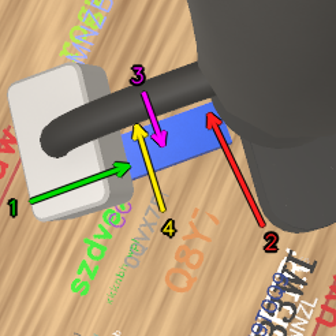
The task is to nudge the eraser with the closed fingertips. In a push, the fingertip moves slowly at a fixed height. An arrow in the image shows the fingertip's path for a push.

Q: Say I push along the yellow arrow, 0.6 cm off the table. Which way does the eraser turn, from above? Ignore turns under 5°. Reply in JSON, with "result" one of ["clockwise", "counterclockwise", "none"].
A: {"result": "clockwise"}
